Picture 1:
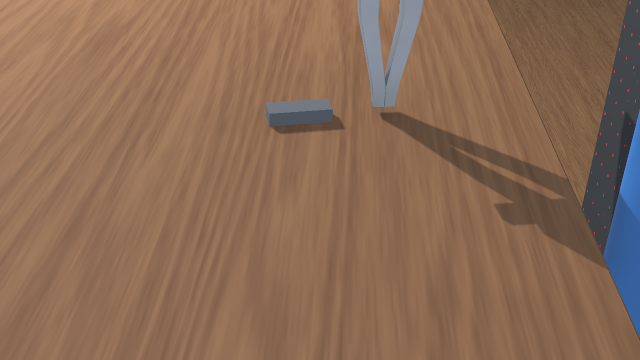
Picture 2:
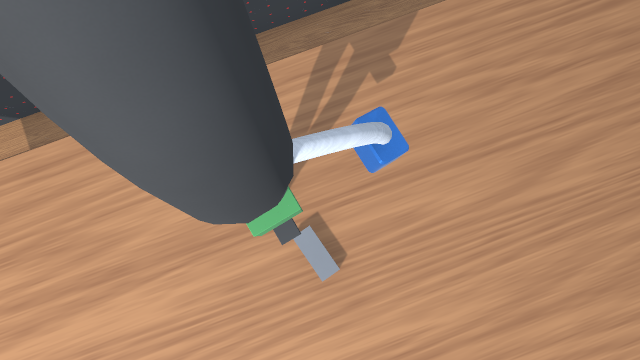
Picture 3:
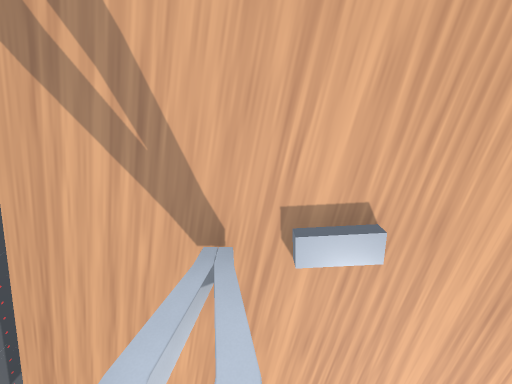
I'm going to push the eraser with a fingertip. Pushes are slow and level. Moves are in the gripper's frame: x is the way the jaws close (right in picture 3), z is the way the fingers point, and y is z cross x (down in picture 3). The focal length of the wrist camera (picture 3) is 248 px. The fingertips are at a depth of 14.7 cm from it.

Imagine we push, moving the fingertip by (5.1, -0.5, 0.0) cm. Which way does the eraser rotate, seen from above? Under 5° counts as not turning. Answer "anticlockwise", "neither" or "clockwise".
neither
